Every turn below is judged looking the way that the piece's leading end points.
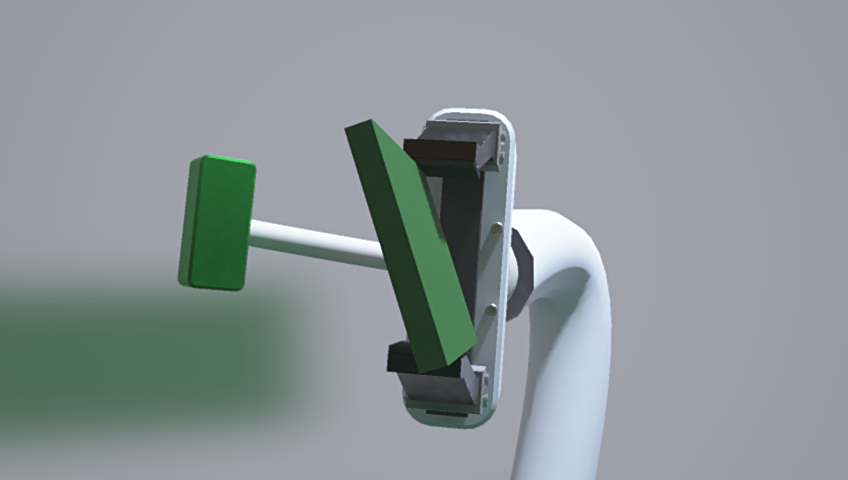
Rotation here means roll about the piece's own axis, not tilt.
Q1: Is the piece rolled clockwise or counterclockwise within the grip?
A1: Clockwise
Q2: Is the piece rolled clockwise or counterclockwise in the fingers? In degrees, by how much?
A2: Clockwise, 22°
